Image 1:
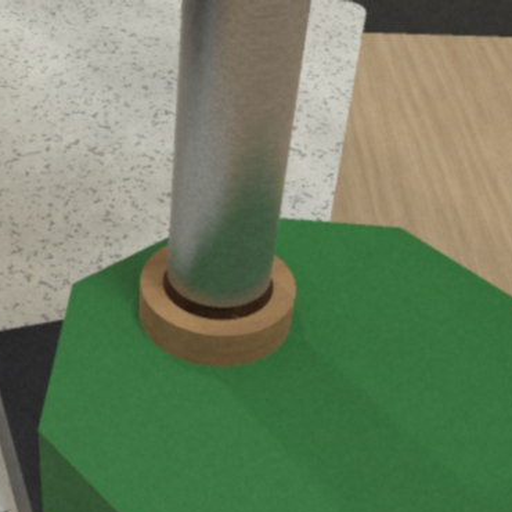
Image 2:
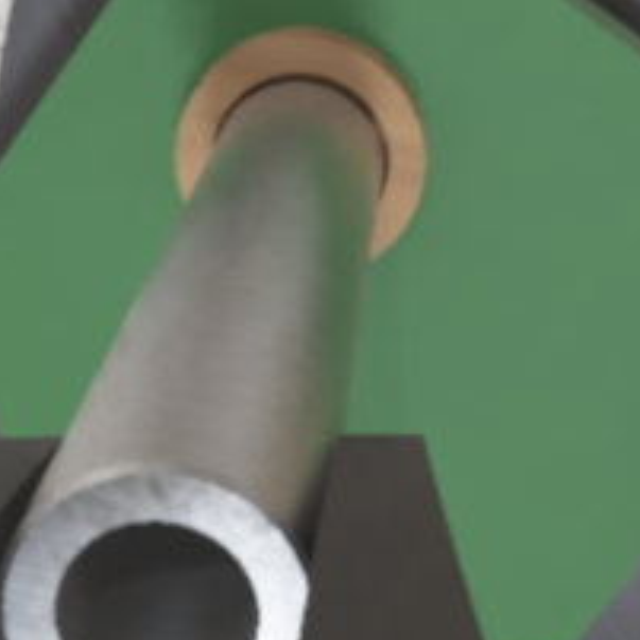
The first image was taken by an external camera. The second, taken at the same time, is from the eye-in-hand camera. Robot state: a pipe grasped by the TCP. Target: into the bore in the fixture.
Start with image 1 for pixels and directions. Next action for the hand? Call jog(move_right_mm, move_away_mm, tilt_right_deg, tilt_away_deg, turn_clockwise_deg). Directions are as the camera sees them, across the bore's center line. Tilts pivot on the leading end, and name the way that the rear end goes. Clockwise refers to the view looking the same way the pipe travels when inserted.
jog(0.0, 0.0, 0, 0, 0)
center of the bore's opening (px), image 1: (217, 283)
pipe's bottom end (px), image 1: (218, 272)
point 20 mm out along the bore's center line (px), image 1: (226, 199)
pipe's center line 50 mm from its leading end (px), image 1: (242, 34)
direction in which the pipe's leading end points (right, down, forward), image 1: [-0.01, 0.73, 0.68]
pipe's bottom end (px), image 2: (299, 165)
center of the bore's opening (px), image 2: (300, 160)
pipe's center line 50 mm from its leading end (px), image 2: (266, 269)
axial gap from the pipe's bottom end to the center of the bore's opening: 3 mm
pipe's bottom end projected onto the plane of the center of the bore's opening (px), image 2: (300, 160)
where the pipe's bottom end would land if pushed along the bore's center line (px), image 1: (217, 283)

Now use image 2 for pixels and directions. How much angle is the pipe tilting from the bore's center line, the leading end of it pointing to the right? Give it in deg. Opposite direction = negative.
0
